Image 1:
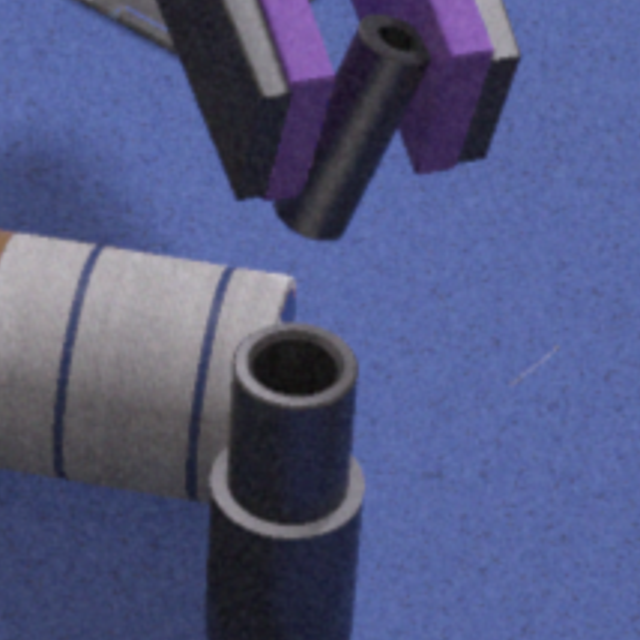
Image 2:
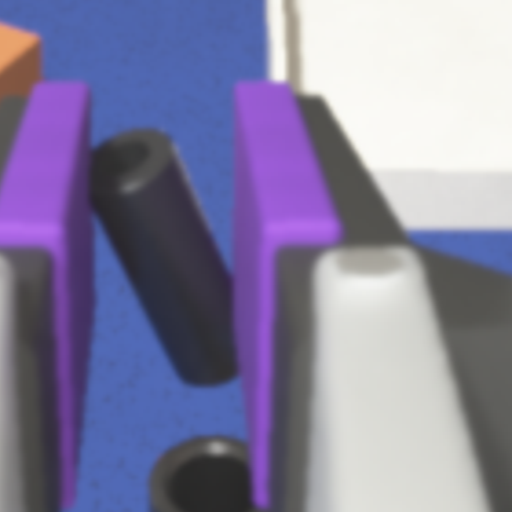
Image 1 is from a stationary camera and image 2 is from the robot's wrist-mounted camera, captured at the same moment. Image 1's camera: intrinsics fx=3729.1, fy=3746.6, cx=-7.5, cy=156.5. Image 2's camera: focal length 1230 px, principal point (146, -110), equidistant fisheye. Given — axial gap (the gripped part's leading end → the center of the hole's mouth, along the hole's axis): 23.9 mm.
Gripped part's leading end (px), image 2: (215, 353)
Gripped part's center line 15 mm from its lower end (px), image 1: (355, 122)
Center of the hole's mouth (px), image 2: (215, 482)
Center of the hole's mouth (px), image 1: (295, 363)
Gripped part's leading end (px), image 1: (309, 216)
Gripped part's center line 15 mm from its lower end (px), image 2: (169, 256)
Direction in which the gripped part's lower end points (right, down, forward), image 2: [0.34, 0.86, 0.38]
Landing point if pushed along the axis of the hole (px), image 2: (208, 487)
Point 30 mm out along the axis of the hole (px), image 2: (226, 309)
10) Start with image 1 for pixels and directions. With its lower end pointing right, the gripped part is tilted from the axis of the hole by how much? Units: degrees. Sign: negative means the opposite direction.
-19
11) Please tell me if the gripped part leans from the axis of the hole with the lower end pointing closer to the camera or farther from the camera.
Closer
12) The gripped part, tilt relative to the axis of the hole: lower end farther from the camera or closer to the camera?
Closer
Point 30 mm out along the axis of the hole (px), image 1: (307, 184)
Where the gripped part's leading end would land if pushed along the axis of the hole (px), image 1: (299, 358)
